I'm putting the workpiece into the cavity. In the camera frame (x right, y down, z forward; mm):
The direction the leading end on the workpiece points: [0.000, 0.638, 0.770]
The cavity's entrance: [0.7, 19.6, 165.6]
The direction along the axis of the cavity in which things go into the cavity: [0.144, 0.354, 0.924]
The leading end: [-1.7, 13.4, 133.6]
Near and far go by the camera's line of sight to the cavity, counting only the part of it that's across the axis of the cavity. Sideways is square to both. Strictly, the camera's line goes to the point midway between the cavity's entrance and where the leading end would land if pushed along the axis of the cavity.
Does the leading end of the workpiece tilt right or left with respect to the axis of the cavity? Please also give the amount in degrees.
16° left
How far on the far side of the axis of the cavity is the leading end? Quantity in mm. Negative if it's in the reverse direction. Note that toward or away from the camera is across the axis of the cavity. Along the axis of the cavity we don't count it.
-6.0
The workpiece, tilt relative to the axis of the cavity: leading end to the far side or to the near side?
Near side
